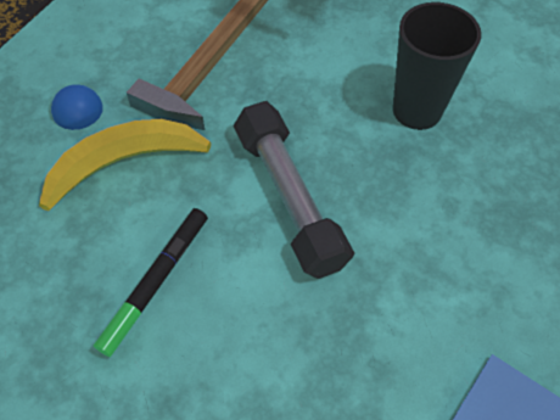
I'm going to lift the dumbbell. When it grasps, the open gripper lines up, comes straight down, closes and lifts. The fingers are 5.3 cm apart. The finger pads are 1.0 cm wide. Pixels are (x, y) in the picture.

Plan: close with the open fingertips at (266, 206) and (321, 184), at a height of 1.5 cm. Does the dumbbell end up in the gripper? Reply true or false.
true
